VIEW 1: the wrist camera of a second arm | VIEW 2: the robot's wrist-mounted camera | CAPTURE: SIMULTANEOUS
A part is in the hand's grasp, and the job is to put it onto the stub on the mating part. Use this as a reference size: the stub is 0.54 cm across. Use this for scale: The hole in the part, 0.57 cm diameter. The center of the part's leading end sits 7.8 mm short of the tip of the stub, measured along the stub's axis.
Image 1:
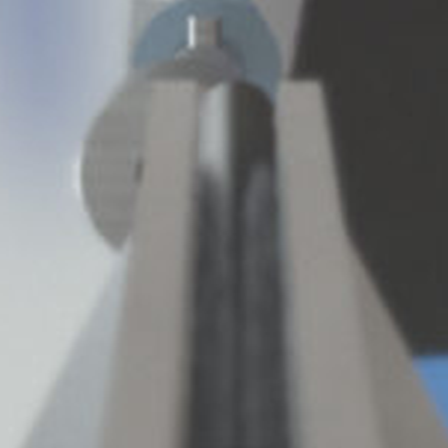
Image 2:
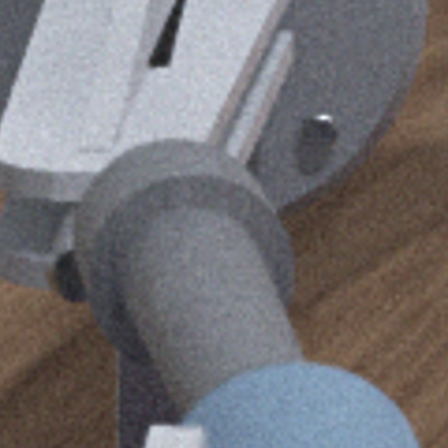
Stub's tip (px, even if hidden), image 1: x=237, y=112
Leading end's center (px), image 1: x=172, y=176
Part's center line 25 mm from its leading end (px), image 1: x=190, y=122
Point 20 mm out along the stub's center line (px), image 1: x=237, y=29
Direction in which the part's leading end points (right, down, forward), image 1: [-0.02, 0.09, -1.00]
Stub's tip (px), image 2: x=77, y=272
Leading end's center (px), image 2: x=172, y=234
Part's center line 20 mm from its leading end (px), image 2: x=206, y=308
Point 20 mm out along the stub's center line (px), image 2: x=51, y=339
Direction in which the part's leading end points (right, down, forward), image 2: [-0.21, -0.26, 0.94]
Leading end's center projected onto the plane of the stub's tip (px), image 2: x=178, y=211
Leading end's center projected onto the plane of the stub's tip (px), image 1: x=169, y=214
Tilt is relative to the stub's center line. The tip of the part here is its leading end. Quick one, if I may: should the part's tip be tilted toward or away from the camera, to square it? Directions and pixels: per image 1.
Away
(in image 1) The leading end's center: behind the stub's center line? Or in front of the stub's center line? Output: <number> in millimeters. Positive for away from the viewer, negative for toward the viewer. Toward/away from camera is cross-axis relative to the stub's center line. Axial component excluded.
8.3
